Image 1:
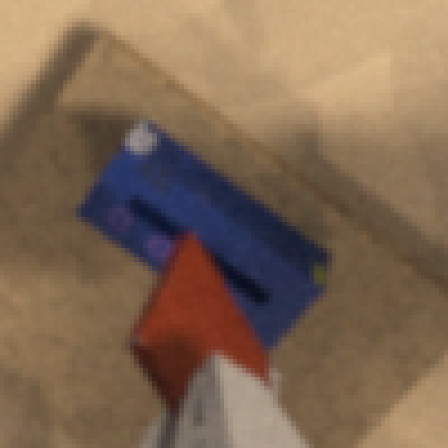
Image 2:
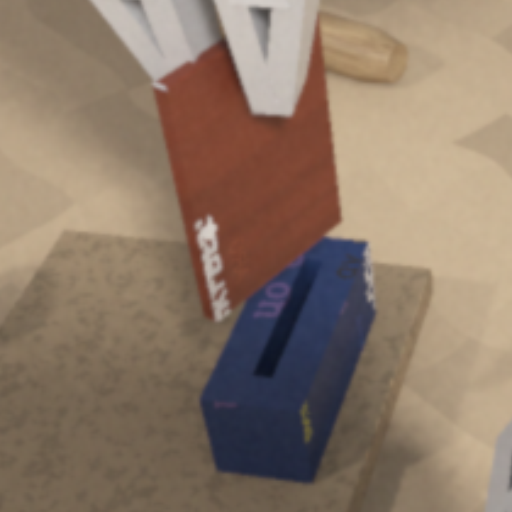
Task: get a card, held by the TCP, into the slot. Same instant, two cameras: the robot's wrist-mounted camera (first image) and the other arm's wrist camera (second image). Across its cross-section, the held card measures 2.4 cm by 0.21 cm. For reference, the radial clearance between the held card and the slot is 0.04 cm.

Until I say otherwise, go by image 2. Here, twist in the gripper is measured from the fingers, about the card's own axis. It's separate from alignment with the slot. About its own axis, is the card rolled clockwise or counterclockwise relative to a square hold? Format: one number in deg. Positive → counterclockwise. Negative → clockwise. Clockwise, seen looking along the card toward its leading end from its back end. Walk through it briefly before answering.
Across its leading end, its midline runs from (210, 320) to (336, 220)
Square in the fingers, that would run from (246, 331) to (302, 211)
So it's rolled about 24° clockwise
Answer: -24
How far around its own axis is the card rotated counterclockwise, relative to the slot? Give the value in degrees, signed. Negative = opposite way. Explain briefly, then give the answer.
Across its leading end, its midline runs from (210, 320) to (336, 220)
Matched to the slot, that would run from (246, 331) to (302, 211)
So it's rolled about 24° clockwise
Answer: -24
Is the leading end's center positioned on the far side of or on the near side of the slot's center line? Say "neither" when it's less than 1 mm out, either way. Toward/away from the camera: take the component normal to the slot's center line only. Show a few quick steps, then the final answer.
Image 2: leading end at (275, 268), slot at (289, 315)
Image 1: leading end at (230, 306), slot at (199, 251)
Let g be the gap along the axis, d the offset away from image 2's camera, and s the offset to the right in image 2
s ≈ -0.7 mm
In image 2 it looks 6.0 mm out along the axis: 0.77 g + 0.64 d = 6.0
In image 1 it looks 6.7 mm across the axis (right is positive): -0.99 d - 0.15 s = 6.7
Solving: g = 13.3 mm, d = -6.7 mm
Answer: near side
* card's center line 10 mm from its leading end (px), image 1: (219, 339)
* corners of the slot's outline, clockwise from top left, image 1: (134, 194), (273, 294), (261, 307), (123, 208)
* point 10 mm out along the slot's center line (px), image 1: (187, 278)
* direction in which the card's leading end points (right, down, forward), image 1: [0.14, -0.42, 0.90]
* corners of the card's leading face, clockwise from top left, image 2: (204, 317), (330, 217), (342, 222), (217, 324)
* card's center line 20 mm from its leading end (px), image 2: (253, 131)
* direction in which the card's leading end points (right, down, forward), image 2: [0.04, 0.68, 0.73]
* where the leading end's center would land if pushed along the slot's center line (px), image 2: (289, 348)
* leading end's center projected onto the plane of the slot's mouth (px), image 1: (242, 268)
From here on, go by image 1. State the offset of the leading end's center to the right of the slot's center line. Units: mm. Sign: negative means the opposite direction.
6.7
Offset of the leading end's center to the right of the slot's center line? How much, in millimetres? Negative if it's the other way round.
6.7
